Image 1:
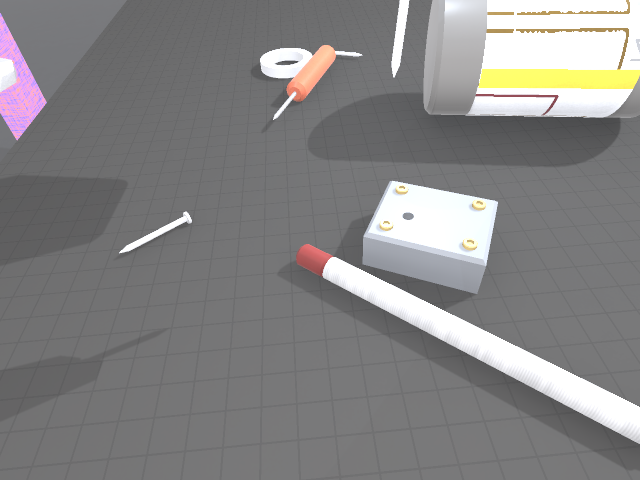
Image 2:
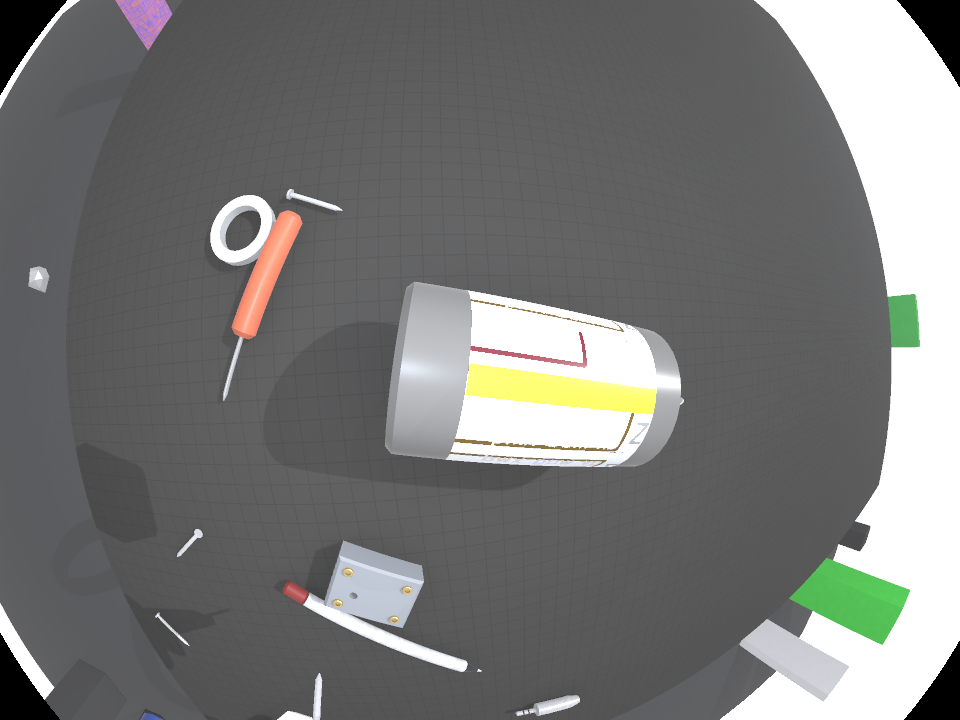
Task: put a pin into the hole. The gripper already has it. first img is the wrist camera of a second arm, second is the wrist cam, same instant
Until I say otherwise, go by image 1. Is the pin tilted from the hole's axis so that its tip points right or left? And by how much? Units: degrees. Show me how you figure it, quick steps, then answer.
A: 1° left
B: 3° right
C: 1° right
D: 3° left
Tip at (393, 77)
10 mm back along its center line: (399, 34)
If it were straight, that would be at (396, 34)
The difference has a component of 2.9 px right
At about 4.47 px/mm, that's 2.9 / 4.47 = 0.6 mm
Its rear end leans asin(0.6 / 10) = 3° that way, so its tip points left
Answer: D
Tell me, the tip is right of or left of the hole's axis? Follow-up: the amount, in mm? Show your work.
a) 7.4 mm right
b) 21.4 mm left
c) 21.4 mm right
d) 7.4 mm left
Tip at (393, 77), hole at (408, 216)
Gap along the axis ≈ 44.6 mm
Pushed straight in, it lands at (384, 215)
Its miss has a component of 24.0 px left
Scale that way ≈ 3.25 px/mm
Offset = 24.0 / 3.25 = 7.4 mm
Answer: d
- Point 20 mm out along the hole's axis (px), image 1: (414, 162)
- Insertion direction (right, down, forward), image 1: [0.05, 0.71, 0.70]
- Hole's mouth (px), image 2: (353, 595)
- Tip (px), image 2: (319, 673)
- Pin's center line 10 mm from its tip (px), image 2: (317, 696)
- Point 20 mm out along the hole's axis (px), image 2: (348, 627)
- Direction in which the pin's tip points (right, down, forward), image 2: [-0.29, -0.01, 0.96]
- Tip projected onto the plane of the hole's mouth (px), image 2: (335, 594)
